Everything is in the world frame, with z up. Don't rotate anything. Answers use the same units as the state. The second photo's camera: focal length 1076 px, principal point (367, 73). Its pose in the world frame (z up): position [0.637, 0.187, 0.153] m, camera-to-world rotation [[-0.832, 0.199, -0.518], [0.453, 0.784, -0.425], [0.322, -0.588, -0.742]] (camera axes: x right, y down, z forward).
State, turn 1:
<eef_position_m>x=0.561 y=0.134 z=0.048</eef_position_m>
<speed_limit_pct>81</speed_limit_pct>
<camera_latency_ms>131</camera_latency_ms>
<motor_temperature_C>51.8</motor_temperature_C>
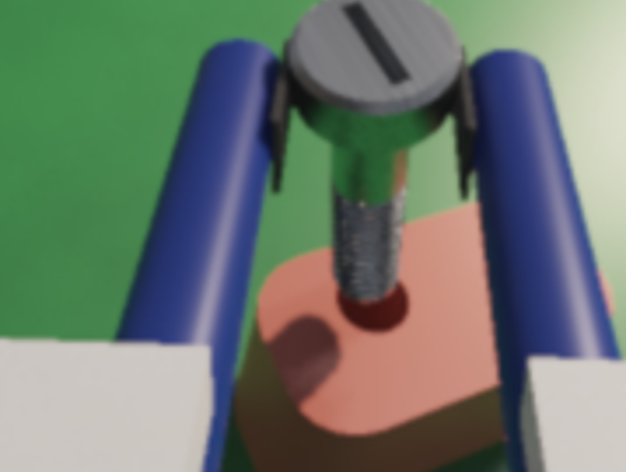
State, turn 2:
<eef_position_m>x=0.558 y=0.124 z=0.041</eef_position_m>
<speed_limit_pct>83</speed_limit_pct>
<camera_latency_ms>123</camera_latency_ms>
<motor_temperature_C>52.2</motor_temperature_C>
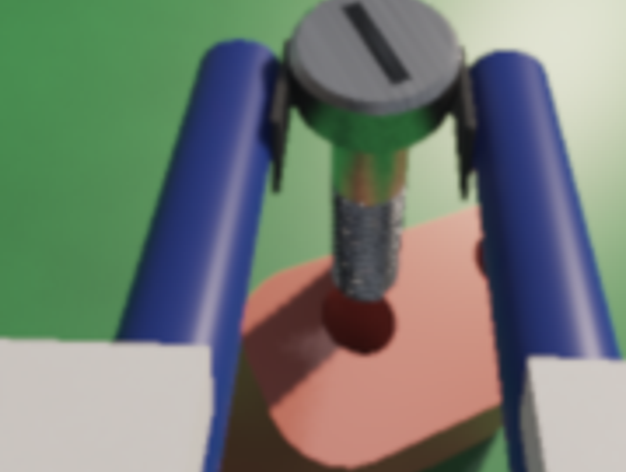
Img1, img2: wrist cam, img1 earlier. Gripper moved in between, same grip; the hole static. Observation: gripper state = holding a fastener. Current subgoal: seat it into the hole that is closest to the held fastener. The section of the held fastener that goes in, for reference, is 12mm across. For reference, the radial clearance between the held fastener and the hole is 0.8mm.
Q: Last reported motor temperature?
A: 52.2 C
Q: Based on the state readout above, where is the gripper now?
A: x=0.558 y=0.124 z=0.041
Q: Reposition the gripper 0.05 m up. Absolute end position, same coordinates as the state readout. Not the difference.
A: x=0.558 y=0.124 z=0.091
